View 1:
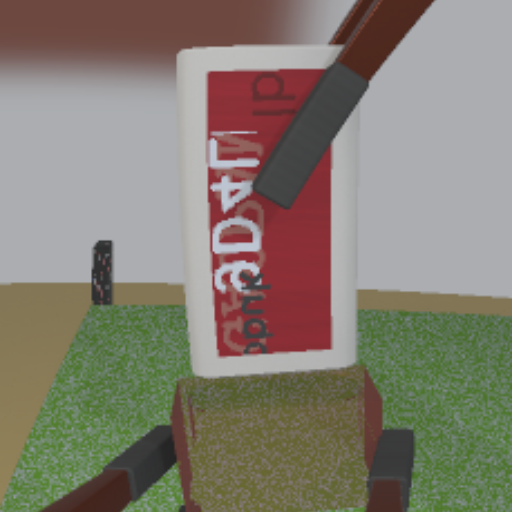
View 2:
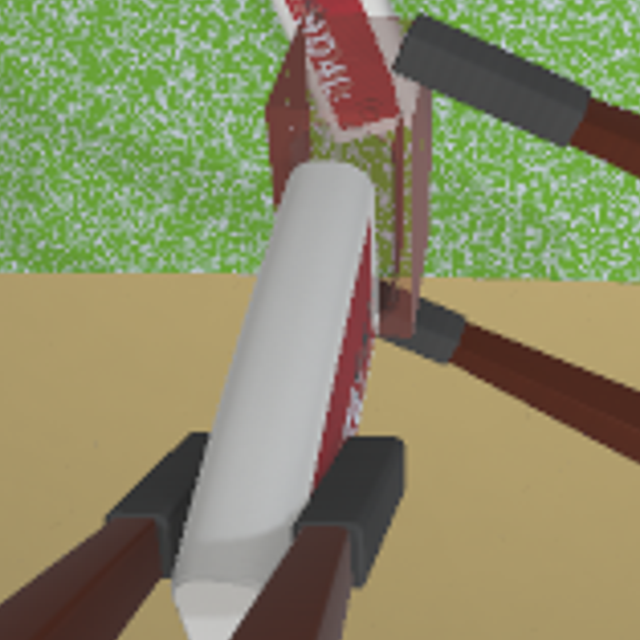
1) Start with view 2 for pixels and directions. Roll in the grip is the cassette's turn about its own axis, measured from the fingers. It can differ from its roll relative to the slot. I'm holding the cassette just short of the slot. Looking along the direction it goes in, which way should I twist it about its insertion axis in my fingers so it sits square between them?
Counterclockwise

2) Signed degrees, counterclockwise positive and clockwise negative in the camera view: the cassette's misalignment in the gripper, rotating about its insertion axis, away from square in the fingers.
-6°

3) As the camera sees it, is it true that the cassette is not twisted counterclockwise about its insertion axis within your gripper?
Yes
